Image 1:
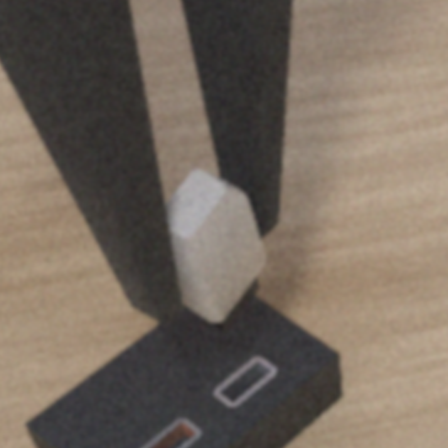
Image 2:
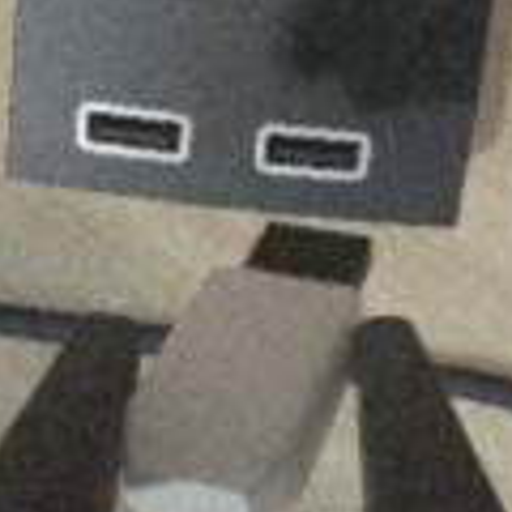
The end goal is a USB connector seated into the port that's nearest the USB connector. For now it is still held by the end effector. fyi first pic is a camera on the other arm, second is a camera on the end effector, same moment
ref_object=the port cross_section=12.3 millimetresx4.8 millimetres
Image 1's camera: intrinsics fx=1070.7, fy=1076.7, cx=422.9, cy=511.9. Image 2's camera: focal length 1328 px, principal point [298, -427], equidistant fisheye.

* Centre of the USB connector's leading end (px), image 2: [320, 242]
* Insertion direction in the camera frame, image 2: [0.00, 0.01, 1.00]
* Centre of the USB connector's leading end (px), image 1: [234, 304]
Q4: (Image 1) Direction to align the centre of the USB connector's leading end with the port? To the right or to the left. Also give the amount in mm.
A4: Left, 0.7 mm
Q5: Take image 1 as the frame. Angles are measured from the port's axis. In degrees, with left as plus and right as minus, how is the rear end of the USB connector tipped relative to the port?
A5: +6°
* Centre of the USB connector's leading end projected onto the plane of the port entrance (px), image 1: [248, 380]
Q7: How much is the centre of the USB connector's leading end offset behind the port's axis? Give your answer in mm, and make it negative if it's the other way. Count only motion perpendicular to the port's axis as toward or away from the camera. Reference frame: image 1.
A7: 0.1
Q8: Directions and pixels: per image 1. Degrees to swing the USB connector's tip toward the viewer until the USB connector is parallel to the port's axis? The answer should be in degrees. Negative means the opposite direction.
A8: 20
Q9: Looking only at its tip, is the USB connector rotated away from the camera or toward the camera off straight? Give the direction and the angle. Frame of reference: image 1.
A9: Away from the camera, 20°
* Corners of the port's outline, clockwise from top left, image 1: [217, 392], [257, 360], [273, 371], [233, 403]
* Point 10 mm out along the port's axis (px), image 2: [313, 186]
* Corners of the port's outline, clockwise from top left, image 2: [266, 131], [362, 140], [358, 173], [262, 164]
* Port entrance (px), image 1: [245, 381]
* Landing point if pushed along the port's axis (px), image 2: [317, 155]
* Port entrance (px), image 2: [312, 152]
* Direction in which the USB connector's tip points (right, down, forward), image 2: [0.30, -0.17, 0.94]
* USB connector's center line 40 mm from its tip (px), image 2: [189, 497]
